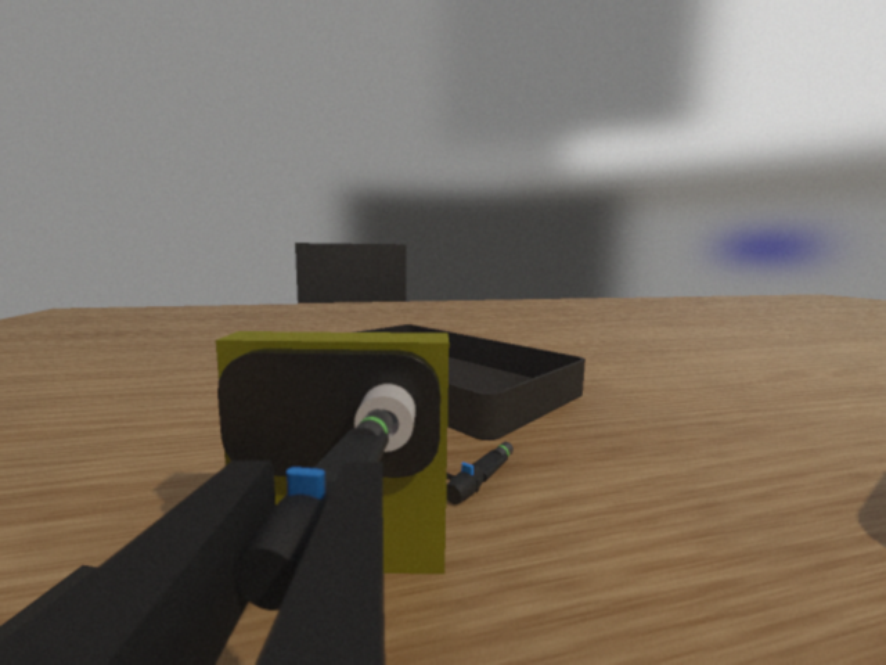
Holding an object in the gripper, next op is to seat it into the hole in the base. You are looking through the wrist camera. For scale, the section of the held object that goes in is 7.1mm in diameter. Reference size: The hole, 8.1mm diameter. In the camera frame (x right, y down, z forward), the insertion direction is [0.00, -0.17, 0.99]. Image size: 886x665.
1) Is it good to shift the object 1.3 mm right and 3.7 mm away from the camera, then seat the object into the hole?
Not yet. Swing the object's rear end 8° right, pivoting on its leading end. Then make that move, and slide it straight in.
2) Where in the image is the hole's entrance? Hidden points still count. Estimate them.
[383, 424]
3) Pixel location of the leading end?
[379, 422]
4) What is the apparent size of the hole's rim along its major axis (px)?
31 px
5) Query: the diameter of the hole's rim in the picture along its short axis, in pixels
29 px
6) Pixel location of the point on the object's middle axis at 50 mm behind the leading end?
[271, 574]
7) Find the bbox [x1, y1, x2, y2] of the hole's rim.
[368, 409, 399, 438]
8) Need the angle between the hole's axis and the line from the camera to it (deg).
24°
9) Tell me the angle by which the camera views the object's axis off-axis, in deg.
27°
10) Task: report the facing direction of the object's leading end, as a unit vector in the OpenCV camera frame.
[0.14, -0.14, 0.98]
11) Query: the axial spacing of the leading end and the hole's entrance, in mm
8.1 mm
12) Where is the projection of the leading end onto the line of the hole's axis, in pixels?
[379, 437]
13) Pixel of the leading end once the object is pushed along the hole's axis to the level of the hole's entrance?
[383, 409]
